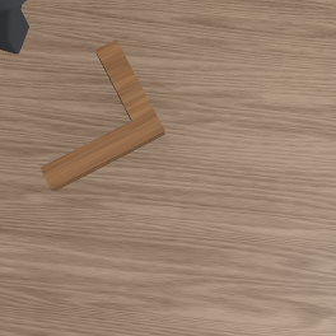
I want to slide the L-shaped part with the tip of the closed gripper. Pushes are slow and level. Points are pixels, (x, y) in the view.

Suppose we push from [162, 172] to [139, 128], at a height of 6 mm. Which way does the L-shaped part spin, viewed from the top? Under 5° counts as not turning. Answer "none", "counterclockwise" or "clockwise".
counterclockwise
